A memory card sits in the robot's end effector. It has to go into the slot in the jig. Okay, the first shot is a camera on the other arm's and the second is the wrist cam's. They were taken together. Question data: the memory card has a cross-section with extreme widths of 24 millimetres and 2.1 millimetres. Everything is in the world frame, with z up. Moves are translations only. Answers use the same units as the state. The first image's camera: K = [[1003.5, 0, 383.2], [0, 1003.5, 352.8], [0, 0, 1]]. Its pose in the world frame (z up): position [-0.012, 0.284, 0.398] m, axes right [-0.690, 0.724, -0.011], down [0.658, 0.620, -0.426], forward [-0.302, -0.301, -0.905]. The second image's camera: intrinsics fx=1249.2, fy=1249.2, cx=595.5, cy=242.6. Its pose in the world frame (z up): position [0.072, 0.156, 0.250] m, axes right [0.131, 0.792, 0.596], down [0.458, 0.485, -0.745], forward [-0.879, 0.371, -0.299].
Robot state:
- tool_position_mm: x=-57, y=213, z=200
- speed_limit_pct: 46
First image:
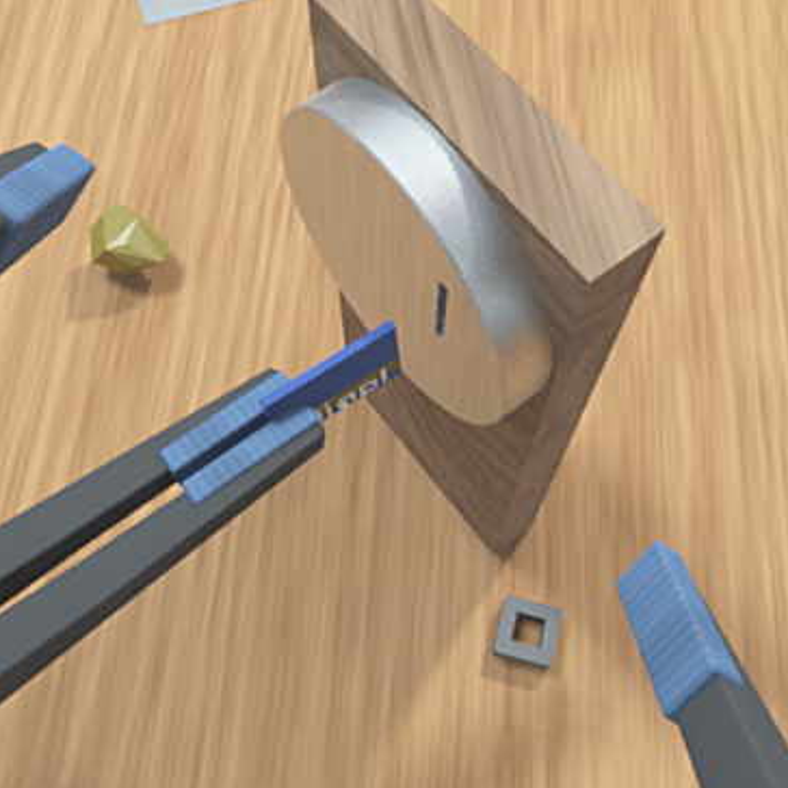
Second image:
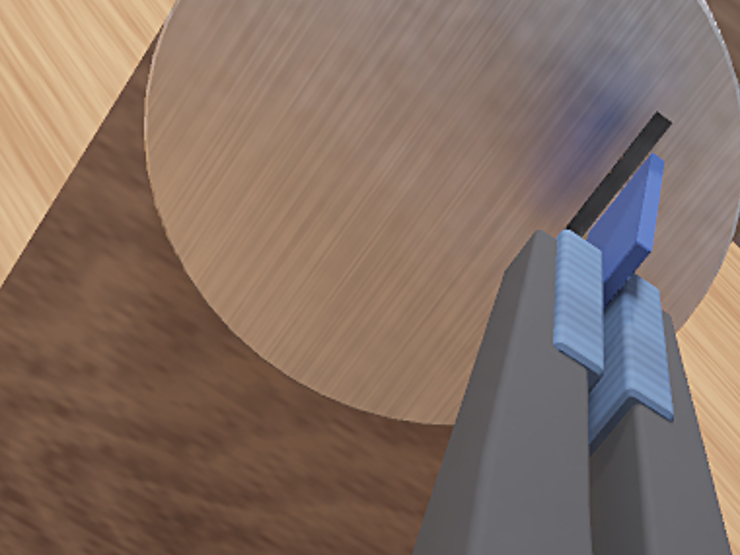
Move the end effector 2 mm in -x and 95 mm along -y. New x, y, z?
x=-59, y=118, z=200
